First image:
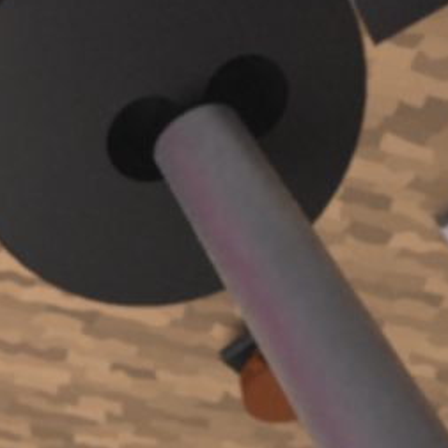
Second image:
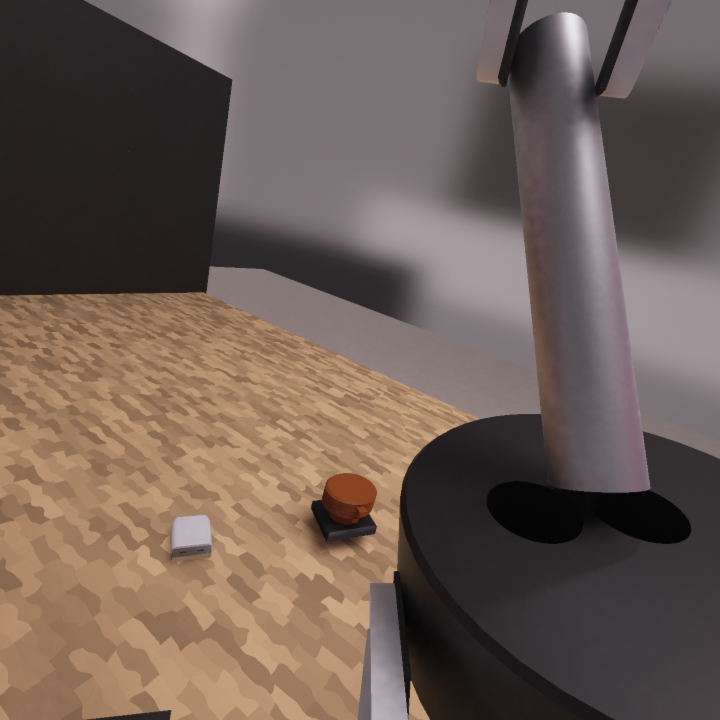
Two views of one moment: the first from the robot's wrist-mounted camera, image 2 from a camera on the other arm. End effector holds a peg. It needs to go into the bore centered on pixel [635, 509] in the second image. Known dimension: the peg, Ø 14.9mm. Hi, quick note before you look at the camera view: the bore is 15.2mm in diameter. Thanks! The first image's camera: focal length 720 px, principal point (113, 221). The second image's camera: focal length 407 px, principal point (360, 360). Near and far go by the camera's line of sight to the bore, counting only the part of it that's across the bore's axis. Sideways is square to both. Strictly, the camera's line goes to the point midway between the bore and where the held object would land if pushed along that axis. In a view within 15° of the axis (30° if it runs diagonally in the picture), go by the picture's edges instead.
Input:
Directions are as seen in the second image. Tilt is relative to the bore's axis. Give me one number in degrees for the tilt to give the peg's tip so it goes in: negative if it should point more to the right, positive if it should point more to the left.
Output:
+19°
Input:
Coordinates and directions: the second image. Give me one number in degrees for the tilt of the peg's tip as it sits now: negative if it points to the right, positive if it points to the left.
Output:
-19°
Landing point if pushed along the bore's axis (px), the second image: (591, 504)
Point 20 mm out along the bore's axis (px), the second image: (666, 402)
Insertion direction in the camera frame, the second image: [0.00, 0.94, 0.35]
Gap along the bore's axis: 3.9 mm
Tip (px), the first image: (196, 138)
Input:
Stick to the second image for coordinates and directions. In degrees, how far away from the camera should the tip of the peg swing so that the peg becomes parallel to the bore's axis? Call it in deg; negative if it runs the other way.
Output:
24
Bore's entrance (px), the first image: (150, 140)
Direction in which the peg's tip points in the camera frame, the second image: [0.03, 0.99, -0.16]
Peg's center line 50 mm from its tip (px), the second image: (564, 210)
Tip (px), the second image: (596, 485)
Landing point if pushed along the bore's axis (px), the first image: (189, 131)
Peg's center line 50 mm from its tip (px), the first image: (368, 420)
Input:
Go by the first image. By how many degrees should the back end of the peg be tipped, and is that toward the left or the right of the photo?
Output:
11°, toward the left.
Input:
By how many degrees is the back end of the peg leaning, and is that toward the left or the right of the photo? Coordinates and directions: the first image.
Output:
11°, toward the right.
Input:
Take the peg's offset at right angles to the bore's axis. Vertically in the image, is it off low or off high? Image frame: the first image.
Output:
High
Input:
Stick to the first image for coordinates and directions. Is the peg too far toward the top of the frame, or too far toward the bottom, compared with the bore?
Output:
Too far toward the top
